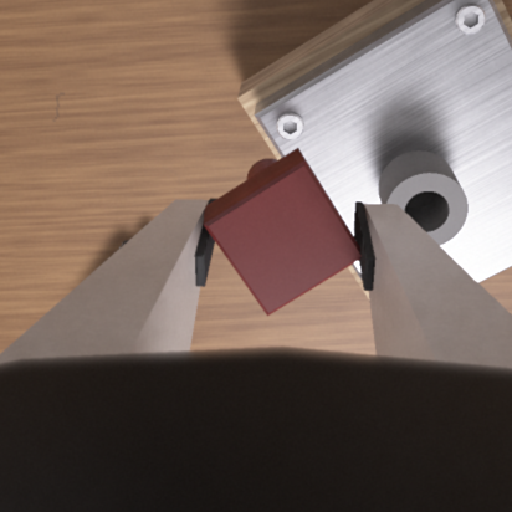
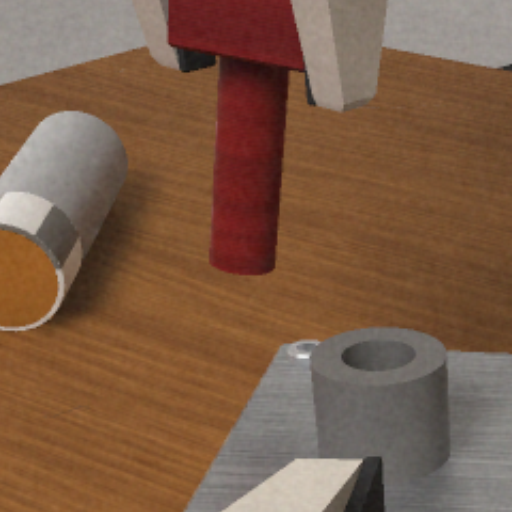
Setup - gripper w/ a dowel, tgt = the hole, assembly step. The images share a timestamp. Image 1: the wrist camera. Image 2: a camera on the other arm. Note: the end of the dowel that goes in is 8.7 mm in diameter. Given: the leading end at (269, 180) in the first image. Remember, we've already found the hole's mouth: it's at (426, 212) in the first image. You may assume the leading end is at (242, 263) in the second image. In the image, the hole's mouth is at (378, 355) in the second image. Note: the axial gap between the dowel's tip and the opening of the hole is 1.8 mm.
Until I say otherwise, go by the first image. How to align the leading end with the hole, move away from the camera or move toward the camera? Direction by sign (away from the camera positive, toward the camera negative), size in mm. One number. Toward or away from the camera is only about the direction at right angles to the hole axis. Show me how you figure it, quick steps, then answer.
The first image: leading end at (269, 180), hole at (426, 212)
The second image: leading end at (242, 263), hole at (378, 355)
Let g be the gap along the axis, d the offset away from the first image's camera, and s the offset to the right in the first image
s ≈ -29.2 mm
In the first image it looks -16.9 mm out along the axis: 0.43 g + 0.88 d + 0.2 s = -16.9
In the second image it looks 13.1 mm out along the axis: 0.91 g - 0.35 d - 0.23 s = 13.1
Solving: g = 1.8 mm, d = -13.5 mm
Answer: 13.5
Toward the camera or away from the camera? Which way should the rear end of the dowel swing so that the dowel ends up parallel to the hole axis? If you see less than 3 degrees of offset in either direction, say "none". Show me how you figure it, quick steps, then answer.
Leading end at (269, 180)
30 mm back along its center line: (281, 224)
If it were straight, that would be at (263, 249)
The difference has a component of 20.9 px toward the camera
At about 5.84 px/mm, that's 20.9 / 5.84 = 3.6 mm
Its rear end leans asin(3.6 / 30) = 7° that way, so its leading end points away from the camera
Answer: away
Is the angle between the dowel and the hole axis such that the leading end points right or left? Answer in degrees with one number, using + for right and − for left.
-7
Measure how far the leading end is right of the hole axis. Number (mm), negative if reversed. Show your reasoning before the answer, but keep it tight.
Leading end at (269, 180), hole at (426, 212)
Gap along the axis ≈ 1.8 mm
Pushed straight in, it lands at (269, 177)
Its miss has a component of 148.7 px left
Scale that way ≈ 5.09 px/mm
Offset = 148.7 / 5.09 = 29.2 mm
Answer: -29.2
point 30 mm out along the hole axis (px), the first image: (456, 285)
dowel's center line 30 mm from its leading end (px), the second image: (256, 34)
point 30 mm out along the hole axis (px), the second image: (361, 107)
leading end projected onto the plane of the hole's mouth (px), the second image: (243, 276)
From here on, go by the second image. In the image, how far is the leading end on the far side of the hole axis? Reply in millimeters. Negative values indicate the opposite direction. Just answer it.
27.9
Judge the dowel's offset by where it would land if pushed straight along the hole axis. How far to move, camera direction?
27.9 mm toward the camera.
